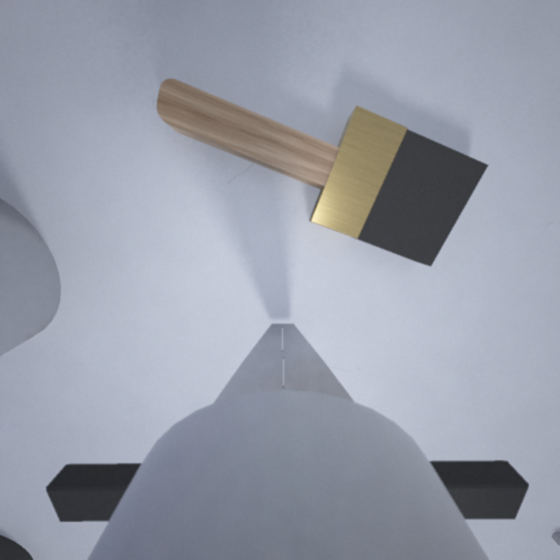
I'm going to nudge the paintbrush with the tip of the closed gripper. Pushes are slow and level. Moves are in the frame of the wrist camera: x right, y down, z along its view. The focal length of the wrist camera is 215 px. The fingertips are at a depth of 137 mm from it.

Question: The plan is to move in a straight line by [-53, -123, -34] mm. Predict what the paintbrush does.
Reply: It slides, and turns clockwise by about 10° (seen from above).
